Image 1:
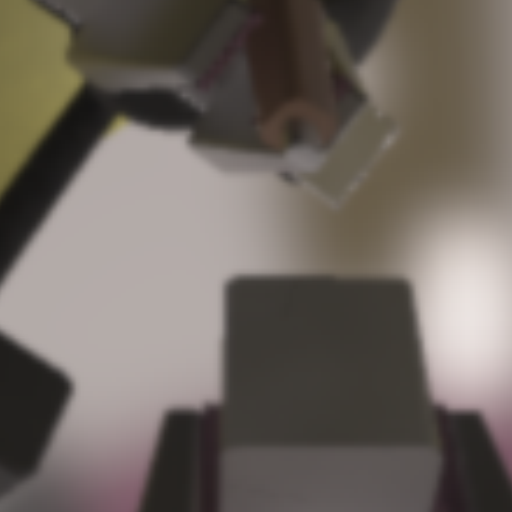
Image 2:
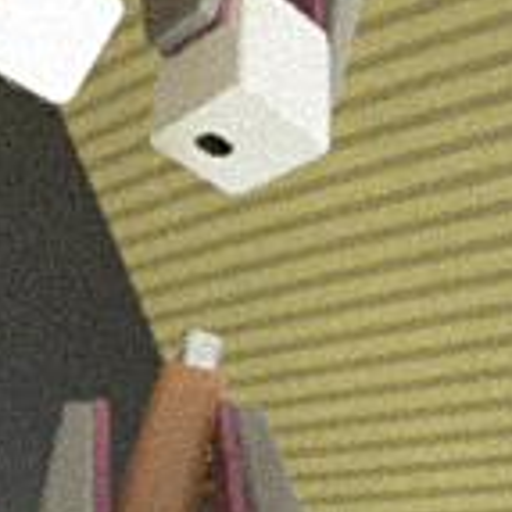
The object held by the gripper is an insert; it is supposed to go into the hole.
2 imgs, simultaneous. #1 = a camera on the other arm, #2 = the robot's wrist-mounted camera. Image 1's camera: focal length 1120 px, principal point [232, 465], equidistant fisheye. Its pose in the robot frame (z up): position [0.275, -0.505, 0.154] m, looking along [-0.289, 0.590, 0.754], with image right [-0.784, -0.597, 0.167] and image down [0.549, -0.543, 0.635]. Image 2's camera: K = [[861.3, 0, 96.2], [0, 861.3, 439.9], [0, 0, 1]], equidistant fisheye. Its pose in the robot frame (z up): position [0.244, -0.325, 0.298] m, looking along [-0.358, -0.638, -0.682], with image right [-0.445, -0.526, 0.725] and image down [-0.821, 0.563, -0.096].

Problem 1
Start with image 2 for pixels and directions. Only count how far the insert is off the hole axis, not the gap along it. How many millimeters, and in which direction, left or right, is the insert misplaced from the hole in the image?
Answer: 0.9 mm, right

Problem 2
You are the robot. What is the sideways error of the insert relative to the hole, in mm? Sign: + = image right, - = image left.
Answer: +0.9 mm

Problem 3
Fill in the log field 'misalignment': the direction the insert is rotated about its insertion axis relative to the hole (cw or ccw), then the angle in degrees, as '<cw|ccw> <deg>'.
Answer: ccw 37

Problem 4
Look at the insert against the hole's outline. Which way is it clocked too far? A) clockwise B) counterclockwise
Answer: B

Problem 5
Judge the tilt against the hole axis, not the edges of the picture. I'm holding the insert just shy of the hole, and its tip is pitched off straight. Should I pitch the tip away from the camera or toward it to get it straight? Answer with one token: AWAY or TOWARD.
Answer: AWAY

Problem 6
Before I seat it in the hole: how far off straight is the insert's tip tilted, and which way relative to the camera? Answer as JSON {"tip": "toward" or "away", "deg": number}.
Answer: {"tip": "toward", "deg": 4}

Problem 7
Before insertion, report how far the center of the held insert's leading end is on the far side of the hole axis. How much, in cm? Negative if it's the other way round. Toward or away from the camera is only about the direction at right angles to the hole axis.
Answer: 0.18

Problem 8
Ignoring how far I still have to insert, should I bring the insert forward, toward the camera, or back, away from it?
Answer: I should bring it forward.

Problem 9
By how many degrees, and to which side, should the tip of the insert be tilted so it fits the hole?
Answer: 9° to the left

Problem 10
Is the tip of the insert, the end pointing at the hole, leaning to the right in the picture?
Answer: Yes

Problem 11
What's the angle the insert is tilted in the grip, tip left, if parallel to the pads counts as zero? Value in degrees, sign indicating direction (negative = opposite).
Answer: -16

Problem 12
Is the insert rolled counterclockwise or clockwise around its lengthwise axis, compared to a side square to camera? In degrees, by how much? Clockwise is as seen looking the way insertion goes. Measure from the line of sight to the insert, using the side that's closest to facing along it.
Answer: Hard to tell from this view: somewhere between 8° clockwise and 30° counterclockwise. A closer look or another angle would help.
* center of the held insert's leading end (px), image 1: [303, 159]
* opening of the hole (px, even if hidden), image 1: [297, 327]
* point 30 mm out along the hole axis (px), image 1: [288, 165]
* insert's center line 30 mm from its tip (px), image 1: [281, 18]
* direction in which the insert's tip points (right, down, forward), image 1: [0.06, 0.85, -0.53]
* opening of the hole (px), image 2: [214, 145]
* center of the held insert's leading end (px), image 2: [203, 337]
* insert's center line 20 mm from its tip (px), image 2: [163, 482]
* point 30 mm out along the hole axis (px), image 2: [197, 329]
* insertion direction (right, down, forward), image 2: [0.14, -0.94, 0.30]
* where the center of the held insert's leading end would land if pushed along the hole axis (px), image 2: [219, 153]
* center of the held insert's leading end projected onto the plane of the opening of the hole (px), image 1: [315, 322]

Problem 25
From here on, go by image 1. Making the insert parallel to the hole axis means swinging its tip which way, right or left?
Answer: left

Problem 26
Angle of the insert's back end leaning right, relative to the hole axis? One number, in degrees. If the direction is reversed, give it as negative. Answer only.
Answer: -3
